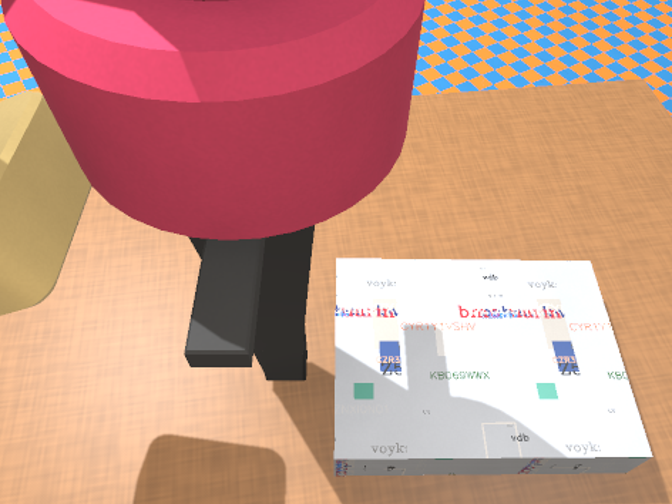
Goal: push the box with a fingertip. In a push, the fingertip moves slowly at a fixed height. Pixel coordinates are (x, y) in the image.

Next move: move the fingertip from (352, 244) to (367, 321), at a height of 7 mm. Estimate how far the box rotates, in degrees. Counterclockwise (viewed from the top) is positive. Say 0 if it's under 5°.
18
